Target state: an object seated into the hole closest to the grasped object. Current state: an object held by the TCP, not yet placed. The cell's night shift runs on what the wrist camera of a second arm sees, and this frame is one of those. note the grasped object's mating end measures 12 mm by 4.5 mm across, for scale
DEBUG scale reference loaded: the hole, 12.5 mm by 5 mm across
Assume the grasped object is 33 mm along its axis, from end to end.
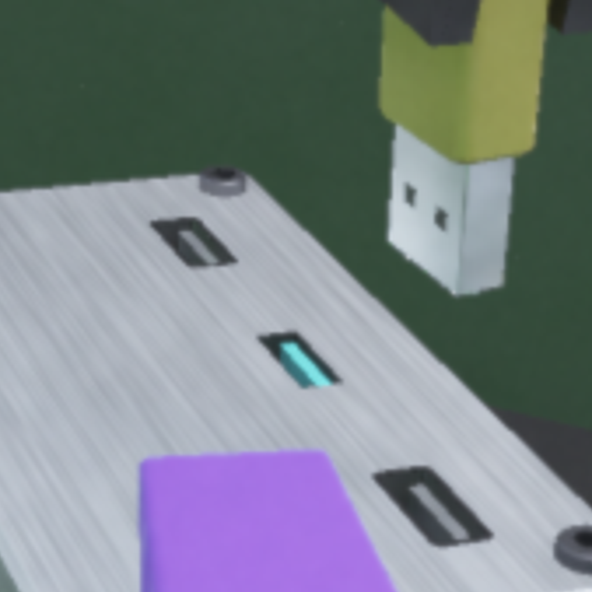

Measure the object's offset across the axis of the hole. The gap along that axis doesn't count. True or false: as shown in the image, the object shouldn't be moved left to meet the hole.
True

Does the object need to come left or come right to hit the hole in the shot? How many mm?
Right, 1.7 mm

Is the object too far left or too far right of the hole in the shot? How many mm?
Left, 1.7 mm

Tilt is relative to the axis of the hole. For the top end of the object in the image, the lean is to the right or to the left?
left

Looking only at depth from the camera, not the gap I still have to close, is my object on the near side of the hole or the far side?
It's on the far side.

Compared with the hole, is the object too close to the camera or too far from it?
Too far
